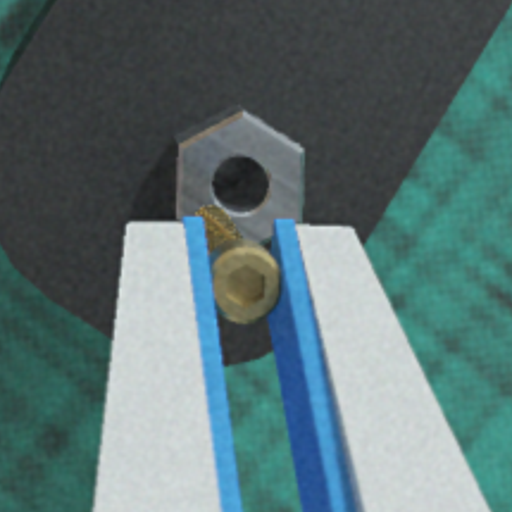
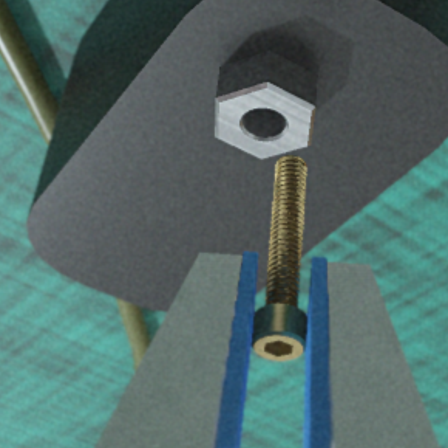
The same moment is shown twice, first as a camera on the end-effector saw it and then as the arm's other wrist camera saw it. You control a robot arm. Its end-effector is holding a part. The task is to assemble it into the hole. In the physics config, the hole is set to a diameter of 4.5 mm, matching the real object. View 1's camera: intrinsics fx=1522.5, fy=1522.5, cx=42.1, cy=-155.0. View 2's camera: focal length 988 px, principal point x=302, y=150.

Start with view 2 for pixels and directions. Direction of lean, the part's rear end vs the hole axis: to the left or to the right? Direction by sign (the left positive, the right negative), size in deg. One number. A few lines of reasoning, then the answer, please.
Tip at x=291, y=164
10 mm back along its center line: x=285, y=250
If it were straight, that would be at x=285, y=250
The difference has a component of 0.0 px to the left
At about 11.24 px/mm, that's 0.0 / 11.24 = 0.0 mm
Its rear end leans asin(0.0 / 10) = 0° that way
Final answer: 0

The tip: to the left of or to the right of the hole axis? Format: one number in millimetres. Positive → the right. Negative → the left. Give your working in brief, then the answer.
Tip at x=291, y=164, hole at x=264, y=124
Gap along the axis ≈ 6.6 mm
Pushed straight in, it lands at x=294, y=114
Its miss has a component of 29.8 px to the right
Scale that way ≈ 9.93 px/mm
Offset = 29.8 / 9.93 = 3.0 mm
Final answer: 3.0

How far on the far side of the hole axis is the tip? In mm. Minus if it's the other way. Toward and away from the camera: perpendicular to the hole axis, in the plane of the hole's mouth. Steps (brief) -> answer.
Tip at x=291, y=164, hole at x=264, y=124
Gap along the axis ≈ 6.6 mm
Pushed straight in, it lands at x=294, y=114
Its miss has a component of 13.2 px nearer to the camera
Scale that way ≈ 6.78 px/mm
Offset = 13.2 / 6.78 = 1.9 mm
Final answer: -1.9
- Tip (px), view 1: x=211, y=224
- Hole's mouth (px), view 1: x=241, y=184
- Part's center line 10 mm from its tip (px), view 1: x=226, y=252
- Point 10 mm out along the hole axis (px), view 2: x=256, y=202
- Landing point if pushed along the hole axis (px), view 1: x=202, y=208
